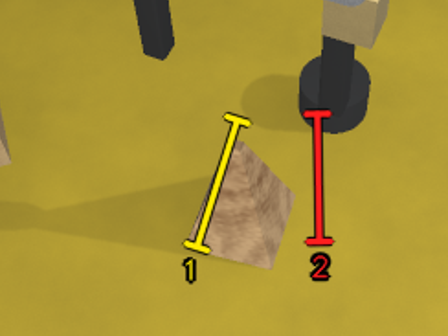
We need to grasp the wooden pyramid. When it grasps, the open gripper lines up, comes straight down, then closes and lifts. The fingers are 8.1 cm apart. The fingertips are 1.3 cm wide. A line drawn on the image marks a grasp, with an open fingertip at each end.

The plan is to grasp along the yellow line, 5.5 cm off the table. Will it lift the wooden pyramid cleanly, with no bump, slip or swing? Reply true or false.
true
